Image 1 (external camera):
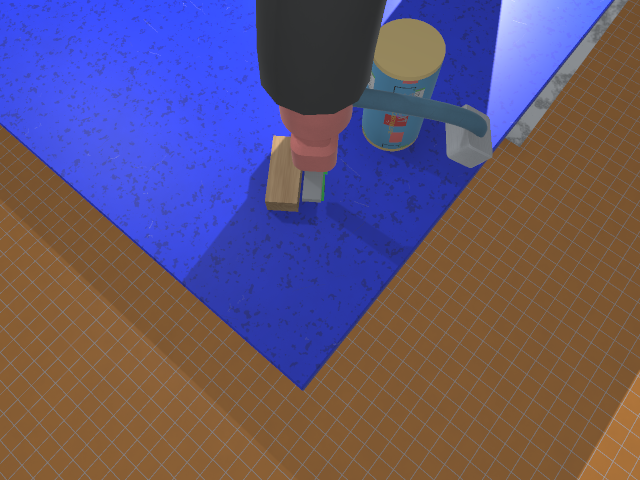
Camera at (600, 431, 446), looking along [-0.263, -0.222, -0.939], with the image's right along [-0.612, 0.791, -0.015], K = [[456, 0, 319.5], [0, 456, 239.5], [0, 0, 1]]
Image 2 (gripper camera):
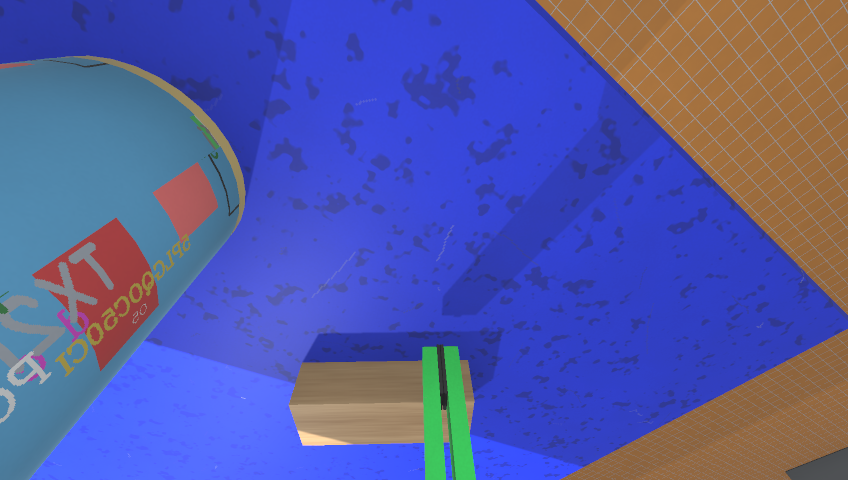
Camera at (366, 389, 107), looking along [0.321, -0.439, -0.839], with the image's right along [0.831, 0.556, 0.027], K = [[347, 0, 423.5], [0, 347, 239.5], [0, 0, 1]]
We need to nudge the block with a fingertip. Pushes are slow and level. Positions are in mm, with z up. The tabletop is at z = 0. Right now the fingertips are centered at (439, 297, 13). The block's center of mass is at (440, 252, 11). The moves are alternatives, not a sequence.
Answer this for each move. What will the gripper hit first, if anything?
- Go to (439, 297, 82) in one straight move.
Nothing
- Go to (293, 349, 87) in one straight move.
The can
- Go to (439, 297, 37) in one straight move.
Nothing
